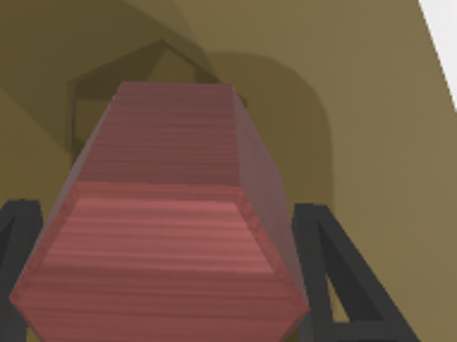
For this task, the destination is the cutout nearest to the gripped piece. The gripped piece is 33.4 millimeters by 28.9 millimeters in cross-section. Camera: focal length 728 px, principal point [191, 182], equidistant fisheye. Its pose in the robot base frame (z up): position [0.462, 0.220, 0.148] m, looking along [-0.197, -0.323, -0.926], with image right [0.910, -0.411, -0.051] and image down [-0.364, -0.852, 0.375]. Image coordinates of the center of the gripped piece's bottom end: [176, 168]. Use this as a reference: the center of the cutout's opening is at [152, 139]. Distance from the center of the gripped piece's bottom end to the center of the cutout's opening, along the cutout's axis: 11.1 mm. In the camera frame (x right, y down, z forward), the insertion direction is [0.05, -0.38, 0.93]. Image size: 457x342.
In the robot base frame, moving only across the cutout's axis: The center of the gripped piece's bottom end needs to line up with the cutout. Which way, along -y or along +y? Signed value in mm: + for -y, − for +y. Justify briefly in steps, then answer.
Move right ≈ -5.0 mm, along [0.78, -0.62, 0.00]
Move farther from the camera ≈ 0.3 mm, along [-0.62, -0.78, 0.00]
y: -5.0 × -0.62 + 0.3 × -0.78 = 2.9 mm
So: -2.9
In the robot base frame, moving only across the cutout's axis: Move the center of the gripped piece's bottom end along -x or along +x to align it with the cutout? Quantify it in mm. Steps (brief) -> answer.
Move right ≈ -5.0 mm, along [0.78, -0.62, 0.00]
Move farther from the camera ≈ 0.3 mm, along [-0.62, -0.78, 0.00]
x: -5.0 × 0.78 + 0.3 × -0.62 = -4.1 mm
So: 4.1 mm -x
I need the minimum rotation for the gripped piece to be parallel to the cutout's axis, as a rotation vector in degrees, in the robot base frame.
[-1, -1, 0]
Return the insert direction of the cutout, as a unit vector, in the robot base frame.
[0.00, 0.00, -1.00]
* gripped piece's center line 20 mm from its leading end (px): [168, 222]
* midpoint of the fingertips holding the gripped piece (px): [166, 213]
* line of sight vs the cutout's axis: 20°
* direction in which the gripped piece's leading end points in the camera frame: [0.03, -0.38, 0.92]
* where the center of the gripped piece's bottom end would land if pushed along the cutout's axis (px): [180, 145]
